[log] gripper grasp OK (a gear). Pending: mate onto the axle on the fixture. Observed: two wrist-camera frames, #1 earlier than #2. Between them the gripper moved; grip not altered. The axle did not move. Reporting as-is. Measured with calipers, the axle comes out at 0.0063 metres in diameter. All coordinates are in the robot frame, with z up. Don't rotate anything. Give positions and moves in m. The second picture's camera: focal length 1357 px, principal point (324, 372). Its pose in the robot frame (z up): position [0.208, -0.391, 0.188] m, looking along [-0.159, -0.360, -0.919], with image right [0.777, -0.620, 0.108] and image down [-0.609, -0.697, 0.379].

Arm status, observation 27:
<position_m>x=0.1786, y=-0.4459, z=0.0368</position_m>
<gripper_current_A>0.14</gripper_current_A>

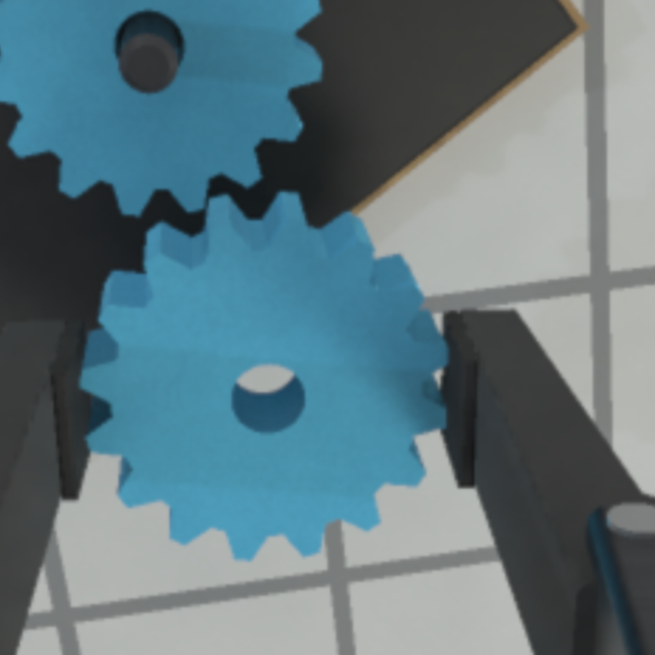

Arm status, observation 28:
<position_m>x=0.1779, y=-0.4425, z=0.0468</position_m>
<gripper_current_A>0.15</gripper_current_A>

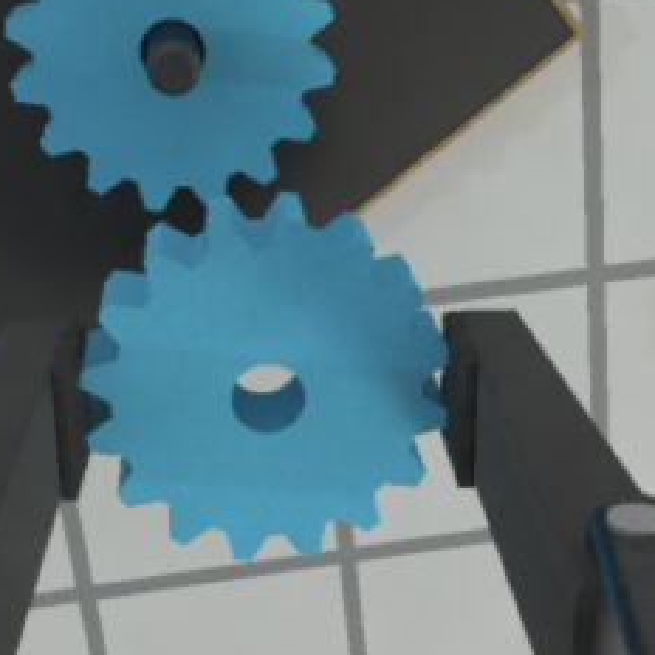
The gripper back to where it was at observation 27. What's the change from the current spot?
x=0.0007, y=-0.0034, z=-0.0100
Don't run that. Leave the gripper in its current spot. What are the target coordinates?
x=0.1779, y=-0.4425, z=0.0468
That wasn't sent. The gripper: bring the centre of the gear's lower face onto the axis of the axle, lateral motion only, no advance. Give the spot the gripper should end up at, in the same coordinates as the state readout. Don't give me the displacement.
x=0.1907, y=-0.4120, z=0.0468
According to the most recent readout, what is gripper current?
0.15 A
